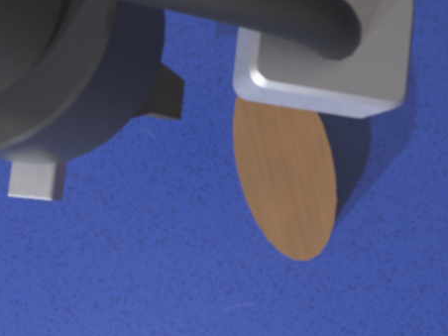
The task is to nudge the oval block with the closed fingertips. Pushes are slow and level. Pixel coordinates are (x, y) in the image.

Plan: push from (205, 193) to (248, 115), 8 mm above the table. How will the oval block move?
It slides, and turns clockwise by about 15° (seen from above).
